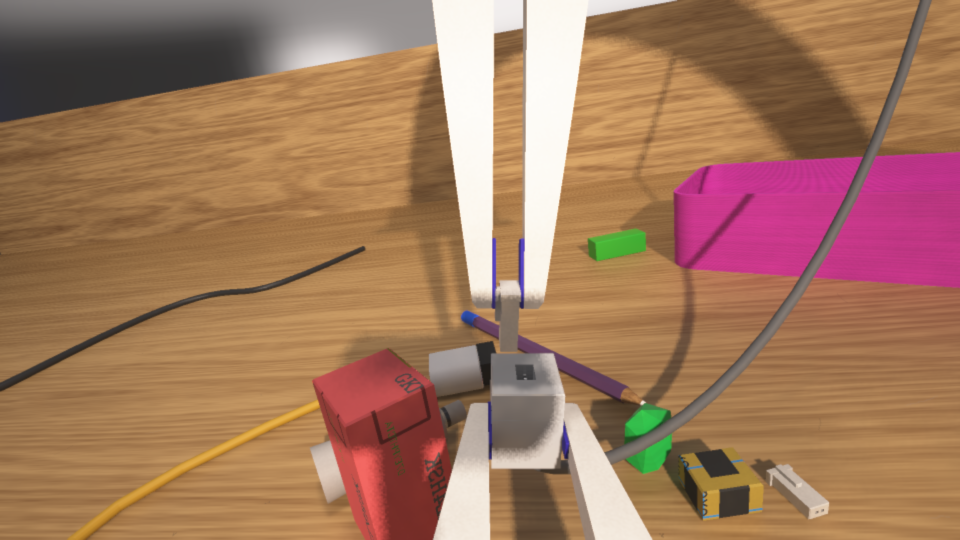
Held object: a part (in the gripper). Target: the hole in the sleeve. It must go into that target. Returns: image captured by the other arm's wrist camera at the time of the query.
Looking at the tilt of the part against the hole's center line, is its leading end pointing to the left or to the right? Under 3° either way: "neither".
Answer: neither

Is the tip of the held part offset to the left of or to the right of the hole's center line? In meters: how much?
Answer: 0.0050 m left

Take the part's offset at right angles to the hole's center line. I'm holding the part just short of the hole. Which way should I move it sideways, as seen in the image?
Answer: Right.
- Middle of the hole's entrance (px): (525, 372)
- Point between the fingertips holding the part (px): (507, 307)
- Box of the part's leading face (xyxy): [498, 338, 517, 352]
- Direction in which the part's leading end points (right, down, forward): [-0.01, 0.92, 0.40]
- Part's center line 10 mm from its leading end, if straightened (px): (508, 311)
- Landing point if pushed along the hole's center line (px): (507, 374)
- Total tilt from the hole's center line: 4°
